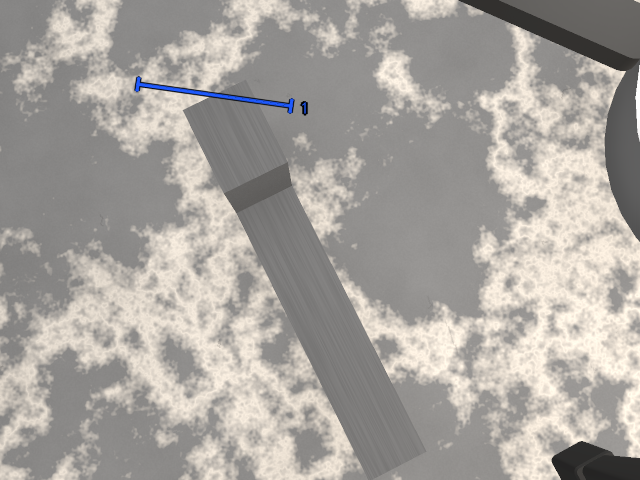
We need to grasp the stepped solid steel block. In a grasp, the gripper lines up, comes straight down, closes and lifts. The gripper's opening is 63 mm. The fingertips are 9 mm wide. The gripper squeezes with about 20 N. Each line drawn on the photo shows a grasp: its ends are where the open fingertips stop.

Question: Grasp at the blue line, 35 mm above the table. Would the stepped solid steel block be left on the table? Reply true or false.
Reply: true
